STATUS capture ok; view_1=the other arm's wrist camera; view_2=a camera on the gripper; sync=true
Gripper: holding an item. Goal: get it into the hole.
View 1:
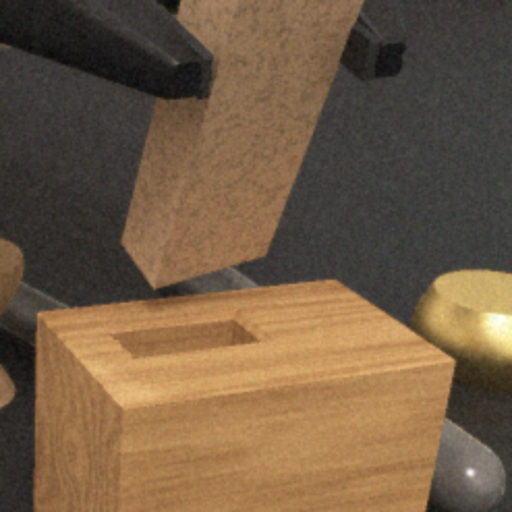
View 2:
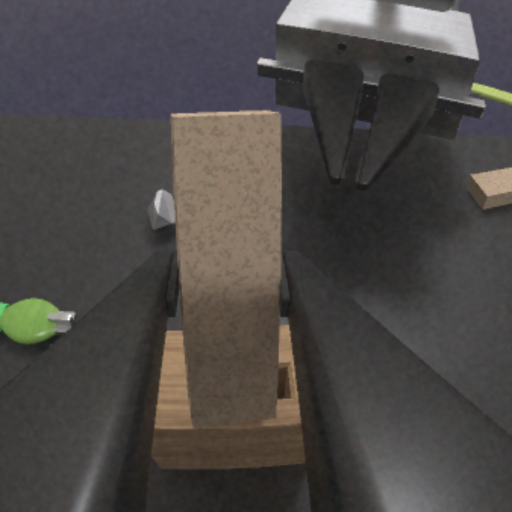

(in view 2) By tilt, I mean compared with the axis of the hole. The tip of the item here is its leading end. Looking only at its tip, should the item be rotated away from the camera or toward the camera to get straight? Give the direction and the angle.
Away from the camera, 26°
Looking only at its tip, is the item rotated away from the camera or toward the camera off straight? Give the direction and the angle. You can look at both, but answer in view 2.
Toward the camera, 26°
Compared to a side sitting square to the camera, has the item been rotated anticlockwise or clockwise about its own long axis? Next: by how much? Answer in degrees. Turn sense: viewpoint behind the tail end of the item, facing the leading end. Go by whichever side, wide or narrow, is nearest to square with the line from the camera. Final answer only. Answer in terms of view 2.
Anticlockwise, 10 deg
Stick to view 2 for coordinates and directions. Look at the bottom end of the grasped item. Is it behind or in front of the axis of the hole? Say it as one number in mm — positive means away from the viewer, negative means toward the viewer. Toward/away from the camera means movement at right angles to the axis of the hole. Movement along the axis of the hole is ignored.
-10.5
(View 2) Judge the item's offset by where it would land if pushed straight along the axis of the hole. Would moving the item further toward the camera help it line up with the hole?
No
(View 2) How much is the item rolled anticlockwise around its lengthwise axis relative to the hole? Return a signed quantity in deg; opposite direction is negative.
10
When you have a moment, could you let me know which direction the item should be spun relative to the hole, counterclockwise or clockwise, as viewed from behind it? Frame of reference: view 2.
Clockwise
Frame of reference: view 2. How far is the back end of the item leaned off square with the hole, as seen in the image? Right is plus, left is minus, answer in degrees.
3°
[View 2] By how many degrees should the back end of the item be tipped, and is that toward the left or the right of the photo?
3°, toward the left.
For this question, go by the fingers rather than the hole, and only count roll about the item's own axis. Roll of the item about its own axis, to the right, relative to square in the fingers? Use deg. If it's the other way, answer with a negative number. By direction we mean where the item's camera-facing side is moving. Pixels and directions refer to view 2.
10
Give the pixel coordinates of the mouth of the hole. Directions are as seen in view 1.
(187, 332)
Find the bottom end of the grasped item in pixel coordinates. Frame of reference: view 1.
(194, 249)
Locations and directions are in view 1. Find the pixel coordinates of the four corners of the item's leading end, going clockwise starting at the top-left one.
(120, 242), (231, 211), (265, 255), (154, 289)
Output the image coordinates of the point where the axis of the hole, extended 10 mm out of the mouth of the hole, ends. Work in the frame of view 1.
(193, 261)
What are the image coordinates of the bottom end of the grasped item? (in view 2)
(231, 411)
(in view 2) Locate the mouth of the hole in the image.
(252, 383)
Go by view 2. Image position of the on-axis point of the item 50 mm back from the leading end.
(225, 206)
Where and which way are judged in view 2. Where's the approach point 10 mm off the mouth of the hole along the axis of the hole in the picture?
(252, 366)
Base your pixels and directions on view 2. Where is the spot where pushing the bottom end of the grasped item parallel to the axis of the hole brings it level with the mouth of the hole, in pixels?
(233, 422)
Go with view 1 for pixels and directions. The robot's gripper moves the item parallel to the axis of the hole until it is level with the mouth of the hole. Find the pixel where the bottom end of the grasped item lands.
(189, 299)
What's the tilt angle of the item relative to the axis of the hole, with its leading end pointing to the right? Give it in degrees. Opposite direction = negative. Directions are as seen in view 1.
-10
